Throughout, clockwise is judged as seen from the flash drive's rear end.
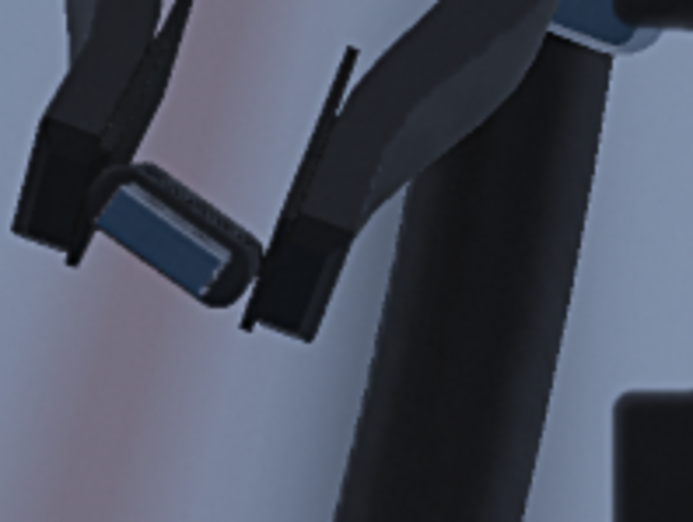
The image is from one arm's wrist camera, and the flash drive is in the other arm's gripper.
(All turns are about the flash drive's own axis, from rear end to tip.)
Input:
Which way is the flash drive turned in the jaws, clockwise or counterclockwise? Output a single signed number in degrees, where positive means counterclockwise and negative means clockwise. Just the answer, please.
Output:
15.5

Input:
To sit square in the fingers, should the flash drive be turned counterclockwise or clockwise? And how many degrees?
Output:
Clockwise, 15.5 degrees
